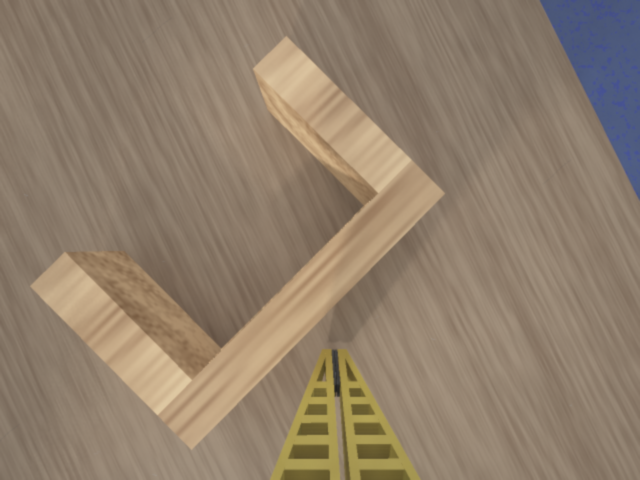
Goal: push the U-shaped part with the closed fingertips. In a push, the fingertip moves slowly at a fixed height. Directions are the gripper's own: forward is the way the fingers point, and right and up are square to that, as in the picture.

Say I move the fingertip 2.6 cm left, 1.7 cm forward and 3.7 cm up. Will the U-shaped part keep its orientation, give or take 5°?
Yes.
